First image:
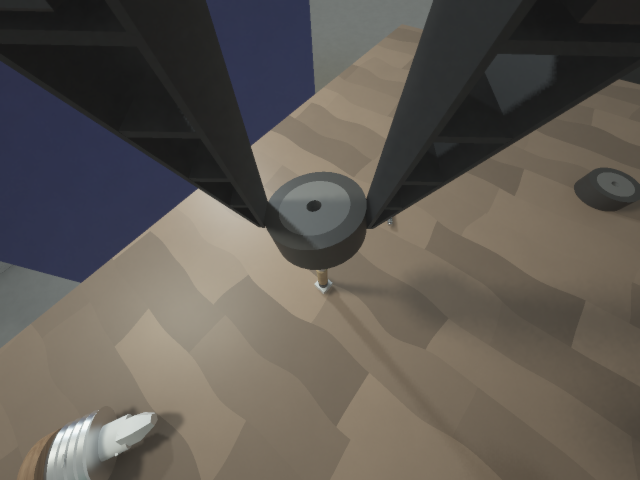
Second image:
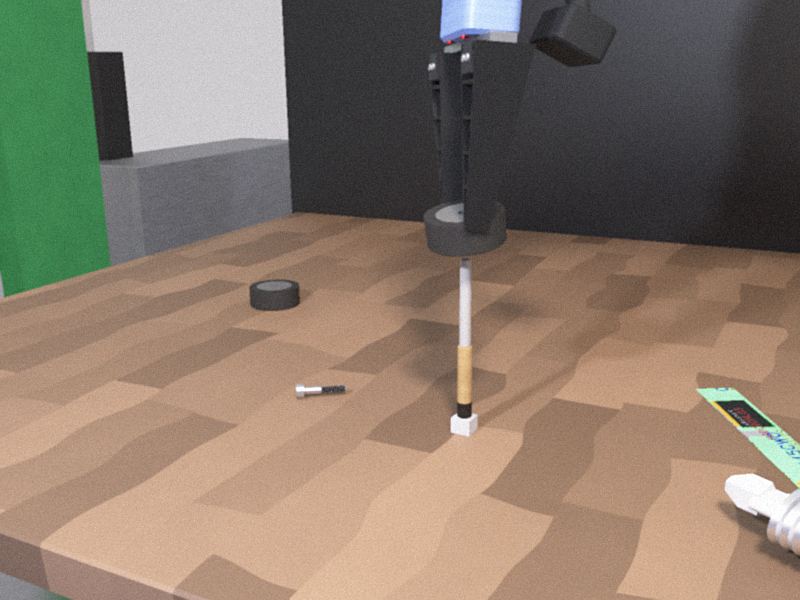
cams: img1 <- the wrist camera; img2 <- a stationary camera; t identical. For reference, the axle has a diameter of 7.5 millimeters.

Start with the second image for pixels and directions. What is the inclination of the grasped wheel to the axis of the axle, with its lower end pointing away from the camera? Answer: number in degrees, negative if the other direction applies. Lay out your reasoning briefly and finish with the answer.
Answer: If it were straight, the grasped wheel would be seen about 78° from end-on
It's seen about 69° from end-on
Its rear end leans 78 - 69 = 9° toward the camera, so its lower end points away from the camera
So: 9
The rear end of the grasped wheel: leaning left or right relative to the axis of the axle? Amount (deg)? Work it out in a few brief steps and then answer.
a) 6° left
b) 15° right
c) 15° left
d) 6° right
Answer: Lower end at (466, 241)
10 mm back along its center line: (465, 227)
If it were straight, that would be at (467, 226)
The difference has a component of 1.7 px left
At about 1.57 px/mm, that's 1.7 / 1.57 = 1.1 mm
Its rear end leans asin(1.1 / 10) = 6° that way, so its lower end points right
So: a
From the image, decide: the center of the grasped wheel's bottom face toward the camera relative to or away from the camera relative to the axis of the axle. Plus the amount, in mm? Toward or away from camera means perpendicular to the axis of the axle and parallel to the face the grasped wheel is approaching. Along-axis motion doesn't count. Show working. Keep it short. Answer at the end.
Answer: The second image: lower end at (466, 241), axle at (465, 259)
The first image: lower end at (320, 229), axle at (317, 236)
Let g be the gap along the axis, d the offset away from the second image's camera, and s the offset to the right in the second image
s ≈ 0.6 mm
In the second image it looks 11.3 mm out along the axis: 0.97 g + 0.23 d = 11.3
In the first image it looks 1.9 mm across the axis (right is positive): 0.93 d - 0.37 s = 1.9
Solving: g = 11.1 mm, d = 2.3 mm
So: away, 2.3 mm
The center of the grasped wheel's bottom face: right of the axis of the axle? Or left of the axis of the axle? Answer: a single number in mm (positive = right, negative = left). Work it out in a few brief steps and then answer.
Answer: Lower end at (466, 241), axle at (465, 259)
Gap along the axis ≈ 11.0 mm
Pushed straight on, it lands at (466, 258)
Its miss has a component of 0.9 px right
Scale that way ≈ 1.55 px/mm
Offset = 0.9 / 1.55 = 0.6 mm
So: 0.6
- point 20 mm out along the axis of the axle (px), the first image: (315, 219)
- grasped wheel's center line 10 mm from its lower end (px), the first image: (317, 218)
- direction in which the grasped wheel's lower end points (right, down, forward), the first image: [0.17, 0.58, 0.80]
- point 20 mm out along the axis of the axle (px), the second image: (466, 228)
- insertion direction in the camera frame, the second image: [0.01, 0.96, 0.28]
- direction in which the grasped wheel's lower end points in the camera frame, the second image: [0.13, 0.90, 0.41]
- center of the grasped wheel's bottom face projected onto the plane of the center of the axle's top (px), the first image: (321, 238)
